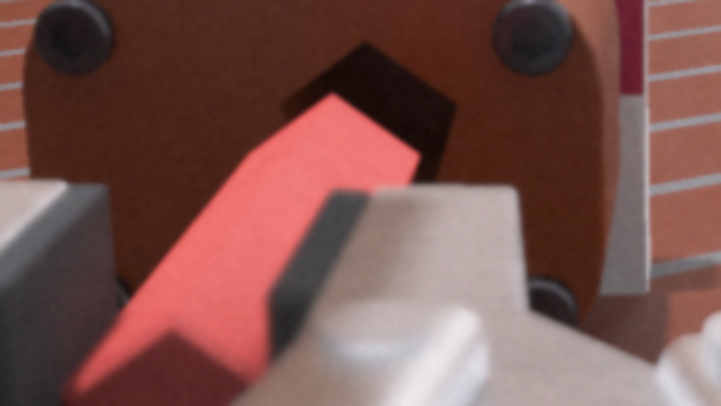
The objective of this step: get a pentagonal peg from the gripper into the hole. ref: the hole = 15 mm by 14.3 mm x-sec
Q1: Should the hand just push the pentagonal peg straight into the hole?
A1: Yes. It's lined up and straight, so push it straight in.
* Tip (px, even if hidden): [337, 179]
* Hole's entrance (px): [369, 133]
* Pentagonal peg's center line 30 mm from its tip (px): [245, 328]
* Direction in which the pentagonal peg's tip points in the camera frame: [0.08, -0.24, 0.97]
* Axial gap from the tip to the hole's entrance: 0.013 m
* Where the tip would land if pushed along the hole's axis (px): [369, 132]
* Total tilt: 1.4°
